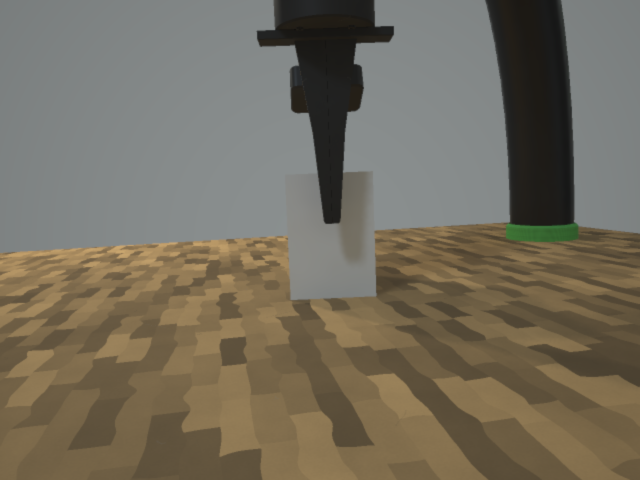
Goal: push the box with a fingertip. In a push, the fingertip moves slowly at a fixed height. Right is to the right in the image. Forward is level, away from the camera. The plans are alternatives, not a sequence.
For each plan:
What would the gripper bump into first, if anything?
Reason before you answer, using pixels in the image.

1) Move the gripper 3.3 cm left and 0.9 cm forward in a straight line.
Path of the gripper's tip: (332, 223) to (286, 224)
Height above the table: 5.9 cm to 5.9 cm
Nothing is in the way.
Answer: Nothing

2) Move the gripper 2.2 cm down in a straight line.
Path of the gripper's tip: (332, 223) to (333, 254)
Height above the table: 5.9 cm to 3.7 cm
Nothing is in the way.
Answer: Nothing

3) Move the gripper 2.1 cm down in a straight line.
Path of the gripper's tip: (332, 223) to (333, 252)
Height above the table: 5.9 cm to 3.8 cm
Nothing is in the way.
Answer: Nothing
